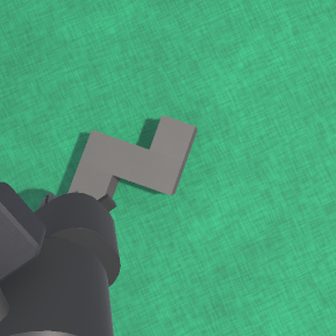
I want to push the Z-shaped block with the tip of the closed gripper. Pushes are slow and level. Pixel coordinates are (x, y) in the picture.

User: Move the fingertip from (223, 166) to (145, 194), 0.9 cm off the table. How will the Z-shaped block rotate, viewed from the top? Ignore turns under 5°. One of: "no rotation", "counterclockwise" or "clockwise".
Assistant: clockwise

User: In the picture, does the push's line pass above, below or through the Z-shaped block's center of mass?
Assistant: Below it

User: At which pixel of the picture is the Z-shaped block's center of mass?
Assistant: (134, 162)

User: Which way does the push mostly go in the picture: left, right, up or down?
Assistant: left
